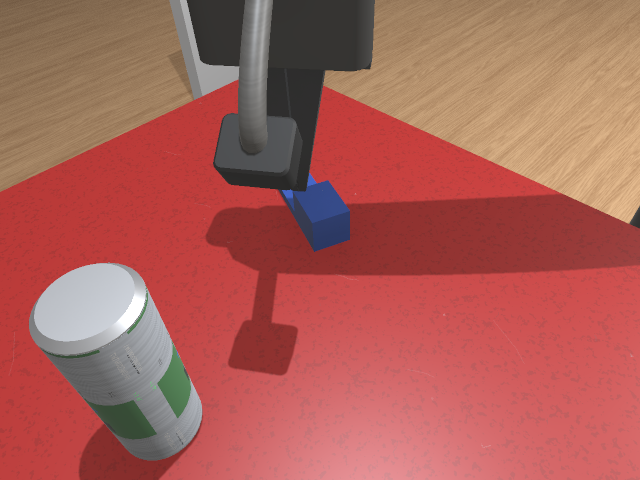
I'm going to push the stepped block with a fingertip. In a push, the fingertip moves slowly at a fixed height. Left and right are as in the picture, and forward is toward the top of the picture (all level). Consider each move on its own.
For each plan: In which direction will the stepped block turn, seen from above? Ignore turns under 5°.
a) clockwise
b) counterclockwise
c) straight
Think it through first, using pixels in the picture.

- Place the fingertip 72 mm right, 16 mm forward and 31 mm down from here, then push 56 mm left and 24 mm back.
Center of mass: (315, 208)
Path: (379, 202) to (319, 222)
Looking along the push, its line passes 14 mm left of the center of mass.
Pushing on the left turns it clockwise.
Answer: a

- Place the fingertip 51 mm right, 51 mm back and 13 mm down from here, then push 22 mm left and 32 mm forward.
Center of mass: (315, 208)
Path: (361, 241) to (333, 214)
The line of the push goes through the center of mass.
That leaves almost no lever to turn it.
Answer: c

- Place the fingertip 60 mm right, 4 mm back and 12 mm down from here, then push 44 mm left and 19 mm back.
Center of mass: (315, 208)
Path: (367, 201) to (317, 217)
Looking along the push, its line passes 27 mm left of the center of mass.
Pushing on the left turns it clockwise.
Answer: a

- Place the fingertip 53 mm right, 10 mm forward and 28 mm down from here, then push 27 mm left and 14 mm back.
Center of mass: (315, 208)
Path: (359, 204) to (330, 215)
Looking along the push, its line passes 14 mm left of the center of mass.
Pushing on the left turns it clockwise.
Answer: a

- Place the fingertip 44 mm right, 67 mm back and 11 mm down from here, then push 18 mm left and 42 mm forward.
Center of mass: (315, 208)
Path: (352, 254) to (329, 218)
The line of the push goes through the center of mass.
That leaves almost no lever to turn it.
Answer: c
